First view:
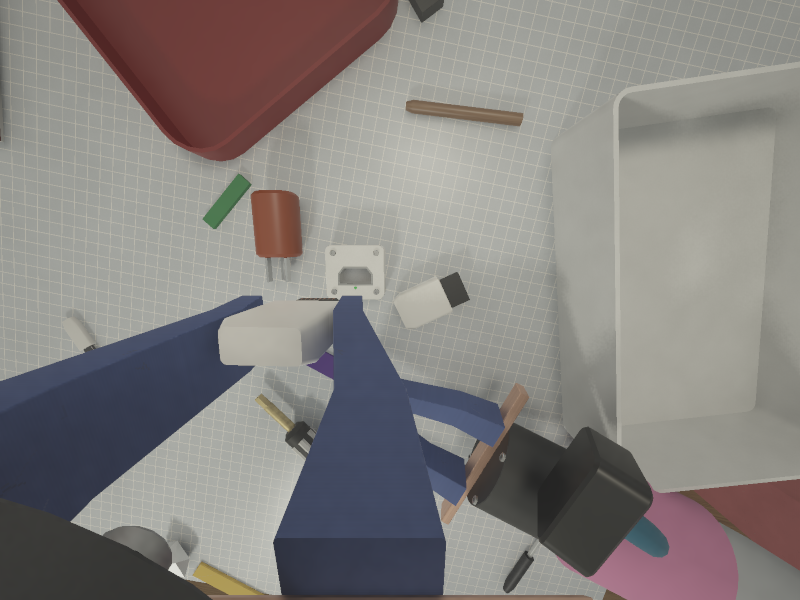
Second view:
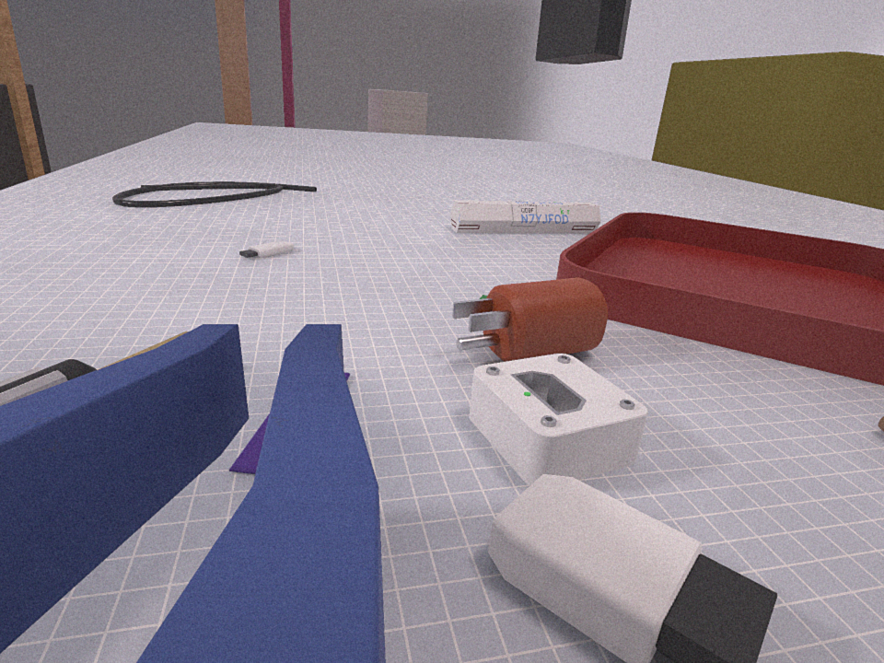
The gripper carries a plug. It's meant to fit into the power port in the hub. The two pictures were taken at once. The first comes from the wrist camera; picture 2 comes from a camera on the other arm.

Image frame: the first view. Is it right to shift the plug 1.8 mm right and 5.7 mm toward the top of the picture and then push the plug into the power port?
Not yet. Swing the plug's back end 3° right, pivoting on its tip. Then make that move, and slide it straight in.
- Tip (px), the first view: (320, 310)
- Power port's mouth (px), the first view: (355, 276)
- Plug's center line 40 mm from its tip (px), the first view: (277, 336)
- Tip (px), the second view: (581, 59)
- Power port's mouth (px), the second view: (550, 390)
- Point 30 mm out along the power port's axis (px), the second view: (567, 292)
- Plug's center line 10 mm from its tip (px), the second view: (588, 9)
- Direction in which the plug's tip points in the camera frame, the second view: [-0.06, 0.94, 0.35]
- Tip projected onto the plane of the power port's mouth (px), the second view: (530, 390)
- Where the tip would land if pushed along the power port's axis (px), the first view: (352, 284)
